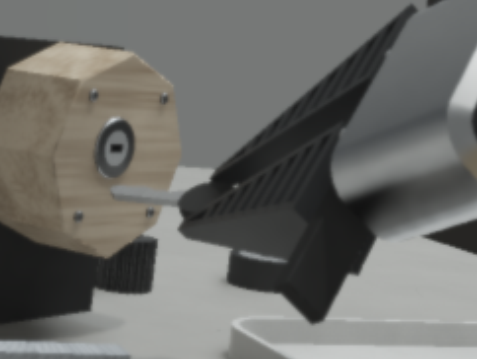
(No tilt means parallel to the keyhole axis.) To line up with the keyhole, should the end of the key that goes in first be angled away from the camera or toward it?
away

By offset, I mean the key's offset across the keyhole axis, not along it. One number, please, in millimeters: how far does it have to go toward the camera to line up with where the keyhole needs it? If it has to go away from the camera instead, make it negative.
-6 mm

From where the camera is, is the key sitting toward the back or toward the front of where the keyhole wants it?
front

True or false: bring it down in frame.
False

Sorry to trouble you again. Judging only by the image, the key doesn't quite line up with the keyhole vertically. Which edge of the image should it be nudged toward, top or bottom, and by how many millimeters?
Top, 15 mm

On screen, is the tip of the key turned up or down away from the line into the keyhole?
down

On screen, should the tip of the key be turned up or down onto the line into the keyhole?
up
